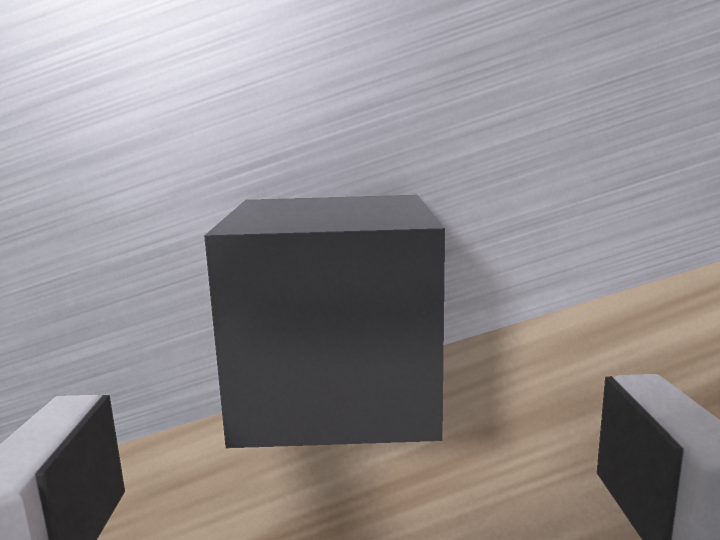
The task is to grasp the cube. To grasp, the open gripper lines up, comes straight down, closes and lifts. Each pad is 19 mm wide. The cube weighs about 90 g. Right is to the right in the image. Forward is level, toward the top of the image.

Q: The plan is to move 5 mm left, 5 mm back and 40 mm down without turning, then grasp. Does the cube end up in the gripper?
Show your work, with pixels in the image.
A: Open fingertips: [163, 371] and [507, 358]
Their height above the table: 26 mm
Way in: clear.
The fingers overlap it by 21 mm from their tips.
Width at the pads: 45 mm
Once gripped, the pads press on it head-on.
Weight: about 90 g
Center of mass: [332, 306], 17 mm horizontally from the middle of where it's gripped
The pads can hold that.
Answer: Yes.
